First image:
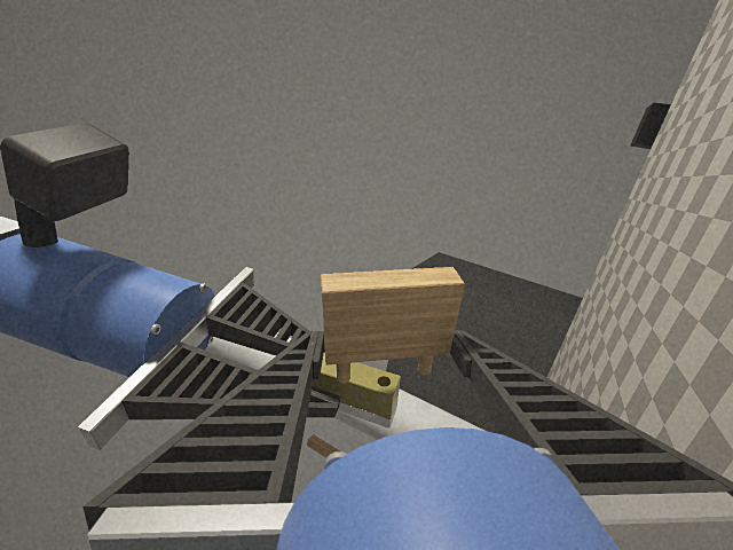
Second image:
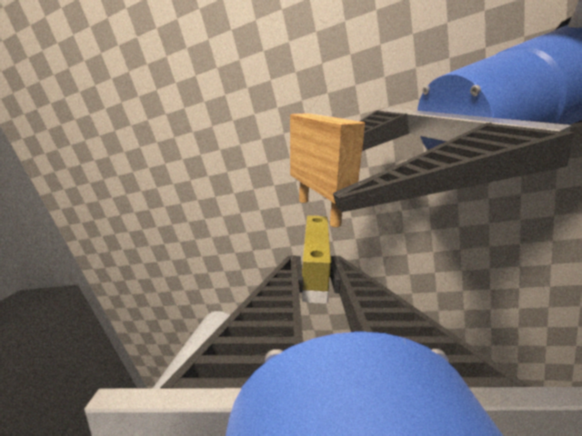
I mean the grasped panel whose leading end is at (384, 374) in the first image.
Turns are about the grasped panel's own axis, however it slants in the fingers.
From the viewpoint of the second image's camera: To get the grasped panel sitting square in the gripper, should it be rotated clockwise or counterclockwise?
Clockwise
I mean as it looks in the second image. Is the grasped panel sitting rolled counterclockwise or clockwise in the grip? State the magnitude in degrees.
6° counterclockwise
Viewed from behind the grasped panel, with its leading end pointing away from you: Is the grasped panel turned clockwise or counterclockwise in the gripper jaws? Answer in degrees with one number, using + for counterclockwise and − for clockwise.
6
